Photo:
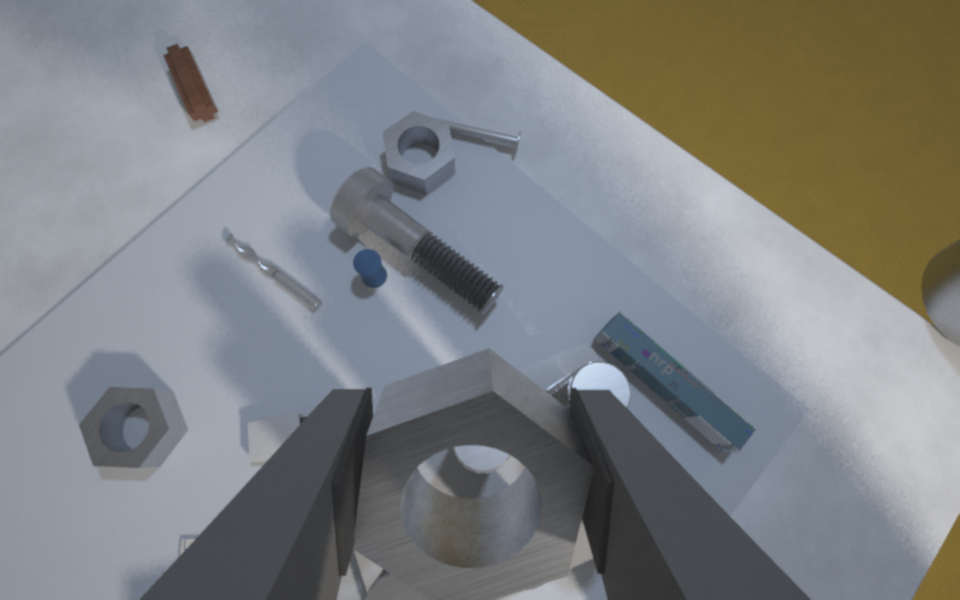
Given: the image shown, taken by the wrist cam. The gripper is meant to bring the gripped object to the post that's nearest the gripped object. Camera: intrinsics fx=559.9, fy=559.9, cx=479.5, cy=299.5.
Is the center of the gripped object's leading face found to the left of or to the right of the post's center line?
left
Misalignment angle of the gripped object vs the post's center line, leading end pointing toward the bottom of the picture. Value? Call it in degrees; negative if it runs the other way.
-30
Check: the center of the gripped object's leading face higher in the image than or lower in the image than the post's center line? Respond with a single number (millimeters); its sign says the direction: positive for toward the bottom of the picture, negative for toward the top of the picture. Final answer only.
+2.5
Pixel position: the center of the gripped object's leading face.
(471, 447)
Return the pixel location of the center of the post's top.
(483, 439)
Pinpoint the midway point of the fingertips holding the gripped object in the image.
(471, 425)
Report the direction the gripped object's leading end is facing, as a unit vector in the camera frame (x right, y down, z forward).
[-0.02, -0.26, 0.97]
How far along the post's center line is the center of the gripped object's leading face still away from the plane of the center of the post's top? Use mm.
Unclear from nearly end-on: roughly 73 to 95 mm. A side view would settle it.
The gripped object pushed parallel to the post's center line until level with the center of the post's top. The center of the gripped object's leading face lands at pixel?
(468, 446)
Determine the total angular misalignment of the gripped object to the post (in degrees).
30°
